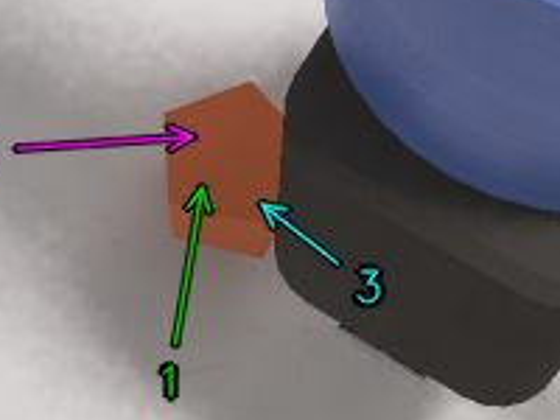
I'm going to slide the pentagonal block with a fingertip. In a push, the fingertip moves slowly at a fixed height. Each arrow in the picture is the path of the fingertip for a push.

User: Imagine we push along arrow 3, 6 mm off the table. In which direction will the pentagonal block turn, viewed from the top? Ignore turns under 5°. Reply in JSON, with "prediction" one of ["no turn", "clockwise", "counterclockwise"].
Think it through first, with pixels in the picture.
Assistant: The push goes from [337, 263] to [262, 204].
In the picture, it goes mostly left.
The center of mass is at [232, 171]. Projected to the push's height, it's at [232, 180].
The push's line passes through the center of mass.
Pushing left, through the center of mass, slides it with almost no turn.
Answer: {"prediction": "no turn"}
